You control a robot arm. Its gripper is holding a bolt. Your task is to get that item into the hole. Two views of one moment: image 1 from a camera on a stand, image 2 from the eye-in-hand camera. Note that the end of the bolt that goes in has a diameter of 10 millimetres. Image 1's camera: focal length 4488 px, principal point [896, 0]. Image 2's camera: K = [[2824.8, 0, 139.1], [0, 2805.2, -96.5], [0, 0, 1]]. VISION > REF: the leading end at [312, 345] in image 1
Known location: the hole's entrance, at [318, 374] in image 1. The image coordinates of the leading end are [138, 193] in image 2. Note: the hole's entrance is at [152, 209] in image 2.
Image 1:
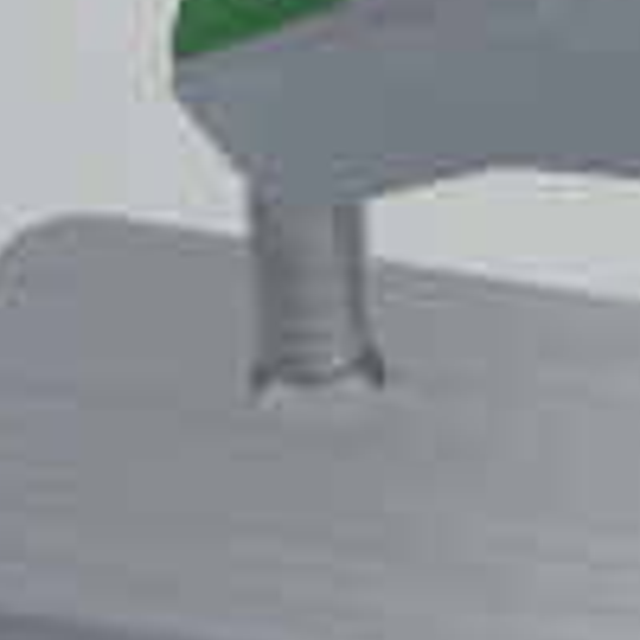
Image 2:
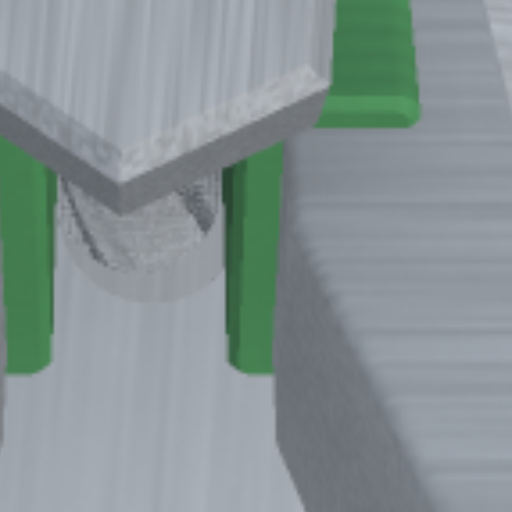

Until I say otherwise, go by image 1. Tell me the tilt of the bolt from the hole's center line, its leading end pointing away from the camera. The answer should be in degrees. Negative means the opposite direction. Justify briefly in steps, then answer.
If it were straight, the bolt would be seen about 41° from end-on
It's seen about 41° from end-on
Its top leans 41 - 41 = 0°
=> 0
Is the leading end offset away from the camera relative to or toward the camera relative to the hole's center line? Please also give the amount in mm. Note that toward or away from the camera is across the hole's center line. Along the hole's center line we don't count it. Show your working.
Leading end at [312, 345], hole at [318, 374]
Gap along the axis ≈ 4.6 mm
Pushed straight in, it lands at [313, 382]
Its miss has a component of 6.8 px toward the camera
Scale that way ≈ 8.87 px/mm
Offset = 6.8 / 8.87 = 0.8 mm
=> 0.8 mm toward
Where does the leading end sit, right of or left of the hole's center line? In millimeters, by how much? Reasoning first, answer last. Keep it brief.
Leading end at [312, 345], hole at [318, 374]
Gap along the axis ≈ 4.6 mm
Pushed straight in, it lands at [313, 382]
Its miss has a component of 5.4 px left
Scale that way ≈ 11.83 px/mm
Offset = 5.4 / 11.83 = 0.5 mm
=> 0.5 mm left
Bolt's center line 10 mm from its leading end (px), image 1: [309, 265]
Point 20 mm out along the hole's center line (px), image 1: [313, 214]
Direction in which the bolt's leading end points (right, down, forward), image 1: [-0.07, 0.72, 0.69]
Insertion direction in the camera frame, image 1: [-0.07, 0.72, 0.69]
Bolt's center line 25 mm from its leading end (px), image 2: [138, 120]
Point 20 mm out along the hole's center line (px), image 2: [153, 156]
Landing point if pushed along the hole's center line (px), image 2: [138, 204]
